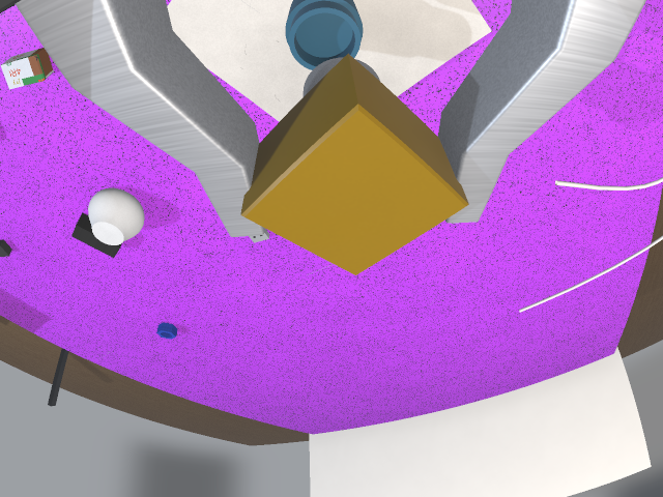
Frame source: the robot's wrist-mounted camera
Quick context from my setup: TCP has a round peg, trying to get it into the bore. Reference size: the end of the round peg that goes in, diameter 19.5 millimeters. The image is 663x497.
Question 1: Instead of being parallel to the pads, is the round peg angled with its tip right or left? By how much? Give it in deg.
0°
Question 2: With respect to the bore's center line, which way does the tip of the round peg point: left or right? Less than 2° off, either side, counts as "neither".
neither
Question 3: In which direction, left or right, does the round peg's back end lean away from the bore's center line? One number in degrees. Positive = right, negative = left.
0
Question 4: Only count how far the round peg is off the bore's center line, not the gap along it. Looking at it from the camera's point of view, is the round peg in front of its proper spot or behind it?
front
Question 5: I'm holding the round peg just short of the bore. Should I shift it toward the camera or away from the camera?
I should shift it away from the camera.
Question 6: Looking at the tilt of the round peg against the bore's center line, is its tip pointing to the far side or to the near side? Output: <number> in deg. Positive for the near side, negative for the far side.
0
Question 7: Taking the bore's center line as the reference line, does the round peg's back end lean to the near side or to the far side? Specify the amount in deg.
0°
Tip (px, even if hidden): [342, 89]
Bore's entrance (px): [324, 41]
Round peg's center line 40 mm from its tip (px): [355, 197]
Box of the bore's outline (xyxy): [294, 13, 355, 67]
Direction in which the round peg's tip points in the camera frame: [-0.03, -0.78, 0.62]
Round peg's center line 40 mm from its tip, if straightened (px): [355, 197]
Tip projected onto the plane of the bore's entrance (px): [334, 35]
